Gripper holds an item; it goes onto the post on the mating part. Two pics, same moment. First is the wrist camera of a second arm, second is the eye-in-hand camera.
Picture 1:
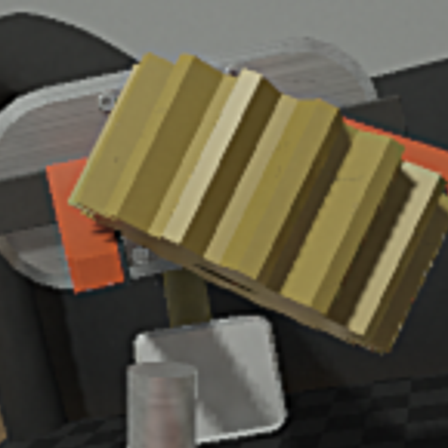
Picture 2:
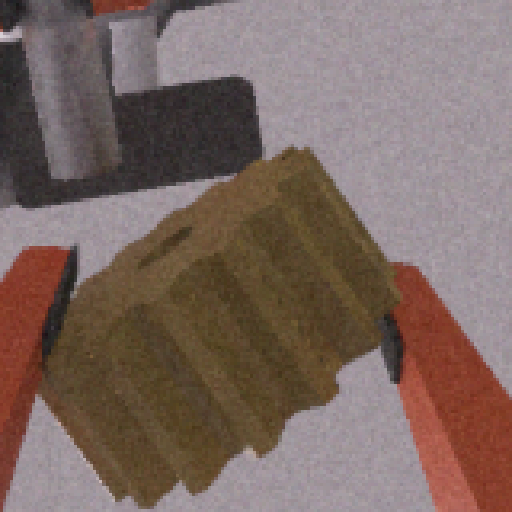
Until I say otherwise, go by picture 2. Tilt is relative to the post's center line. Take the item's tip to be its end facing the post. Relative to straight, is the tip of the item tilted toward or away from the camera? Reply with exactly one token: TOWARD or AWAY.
AWAY
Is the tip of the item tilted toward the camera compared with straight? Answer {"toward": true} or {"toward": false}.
{"toward": false}
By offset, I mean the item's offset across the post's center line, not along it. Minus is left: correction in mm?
-8.1 mm
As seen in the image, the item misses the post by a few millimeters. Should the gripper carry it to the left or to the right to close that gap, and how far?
To the left, 8.1 mm
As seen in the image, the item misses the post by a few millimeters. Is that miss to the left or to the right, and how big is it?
To the right, 8.1 mm
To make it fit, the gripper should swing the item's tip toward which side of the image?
Right
